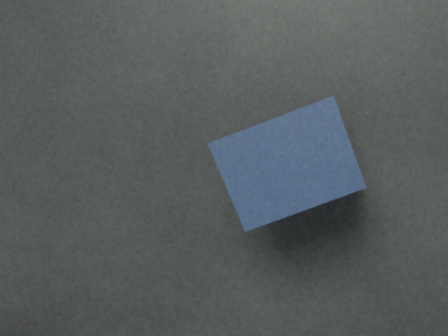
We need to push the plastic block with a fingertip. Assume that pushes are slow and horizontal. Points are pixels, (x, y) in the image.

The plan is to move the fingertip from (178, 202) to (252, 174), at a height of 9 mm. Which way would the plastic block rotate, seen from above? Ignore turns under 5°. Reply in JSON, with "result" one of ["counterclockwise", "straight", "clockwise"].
{"result": "straight"}
